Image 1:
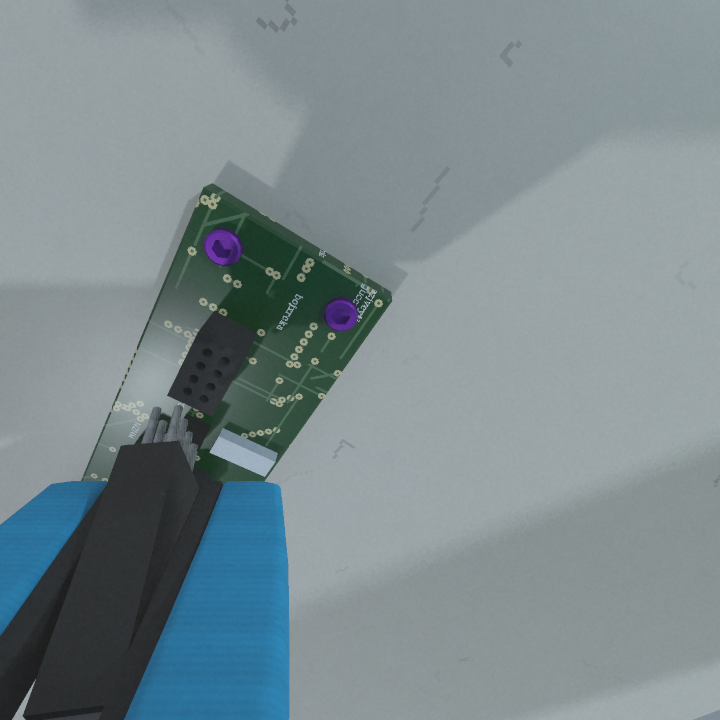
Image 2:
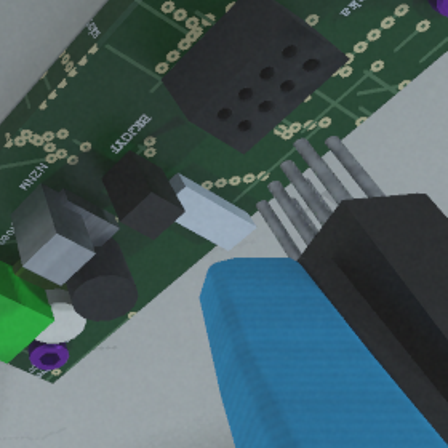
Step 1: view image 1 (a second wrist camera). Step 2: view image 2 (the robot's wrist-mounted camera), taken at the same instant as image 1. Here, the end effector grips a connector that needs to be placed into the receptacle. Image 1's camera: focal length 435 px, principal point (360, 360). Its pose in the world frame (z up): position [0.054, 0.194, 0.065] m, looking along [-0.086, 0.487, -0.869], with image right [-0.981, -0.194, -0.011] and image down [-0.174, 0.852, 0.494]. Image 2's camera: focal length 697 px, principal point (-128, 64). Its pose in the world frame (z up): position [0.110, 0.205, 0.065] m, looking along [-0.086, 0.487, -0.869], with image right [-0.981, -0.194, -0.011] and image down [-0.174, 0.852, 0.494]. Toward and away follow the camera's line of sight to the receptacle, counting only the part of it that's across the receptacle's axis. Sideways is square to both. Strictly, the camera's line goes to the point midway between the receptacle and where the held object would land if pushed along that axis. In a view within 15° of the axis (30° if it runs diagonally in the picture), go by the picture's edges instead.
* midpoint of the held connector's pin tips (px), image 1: (176, 428)
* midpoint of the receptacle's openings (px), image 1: (205, 376)
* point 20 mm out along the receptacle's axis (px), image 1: (143, 479)
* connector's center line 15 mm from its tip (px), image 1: (147, 542)
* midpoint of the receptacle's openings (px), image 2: (267, 90)
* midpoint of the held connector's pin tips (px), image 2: (295, 173)
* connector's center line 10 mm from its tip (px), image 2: (376, 285)
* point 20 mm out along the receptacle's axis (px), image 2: (417, 255)
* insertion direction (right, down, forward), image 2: [0.01, -0.49, 0.87]
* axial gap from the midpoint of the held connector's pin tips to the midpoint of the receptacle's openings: 9 mm
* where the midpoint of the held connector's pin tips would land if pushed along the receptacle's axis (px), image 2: (245, 112)
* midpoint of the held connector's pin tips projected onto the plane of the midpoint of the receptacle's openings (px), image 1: (199, 390)

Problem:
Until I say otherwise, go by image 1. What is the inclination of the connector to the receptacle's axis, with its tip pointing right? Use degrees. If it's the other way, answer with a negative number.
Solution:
-13

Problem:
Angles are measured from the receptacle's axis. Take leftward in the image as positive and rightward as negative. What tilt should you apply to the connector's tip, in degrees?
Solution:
-13°

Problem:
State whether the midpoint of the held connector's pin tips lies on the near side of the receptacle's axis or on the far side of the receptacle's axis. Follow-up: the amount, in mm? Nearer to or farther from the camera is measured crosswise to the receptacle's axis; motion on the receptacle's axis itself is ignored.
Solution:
far side, 3 mm

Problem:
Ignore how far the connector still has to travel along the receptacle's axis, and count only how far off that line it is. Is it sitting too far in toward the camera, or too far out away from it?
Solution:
Too far out away from it

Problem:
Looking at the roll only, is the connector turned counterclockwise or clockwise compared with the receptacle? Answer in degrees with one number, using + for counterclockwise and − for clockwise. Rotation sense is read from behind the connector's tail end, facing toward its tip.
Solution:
+32

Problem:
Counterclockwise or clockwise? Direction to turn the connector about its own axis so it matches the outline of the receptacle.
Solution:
clockwise

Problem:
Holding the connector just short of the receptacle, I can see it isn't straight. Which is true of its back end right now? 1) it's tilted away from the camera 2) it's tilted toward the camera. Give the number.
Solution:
1

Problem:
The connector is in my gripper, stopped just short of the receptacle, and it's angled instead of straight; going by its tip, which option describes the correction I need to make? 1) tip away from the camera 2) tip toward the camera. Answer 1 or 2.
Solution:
1

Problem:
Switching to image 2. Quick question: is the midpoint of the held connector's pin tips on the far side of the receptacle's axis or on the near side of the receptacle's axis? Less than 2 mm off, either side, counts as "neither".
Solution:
neither

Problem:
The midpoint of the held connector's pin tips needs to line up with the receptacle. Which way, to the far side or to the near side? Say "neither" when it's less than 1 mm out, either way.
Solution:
neither
